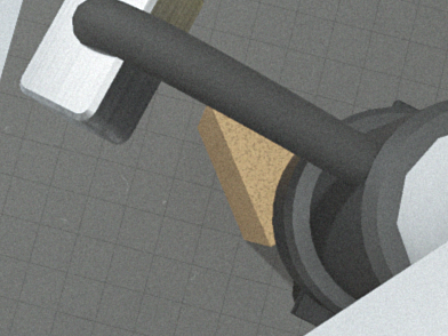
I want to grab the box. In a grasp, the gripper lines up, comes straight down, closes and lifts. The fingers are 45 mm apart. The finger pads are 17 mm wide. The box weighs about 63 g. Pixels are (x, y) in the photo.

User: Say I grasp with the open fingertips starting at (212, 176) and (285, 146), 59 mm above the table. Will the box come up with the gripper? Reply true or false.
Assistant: true
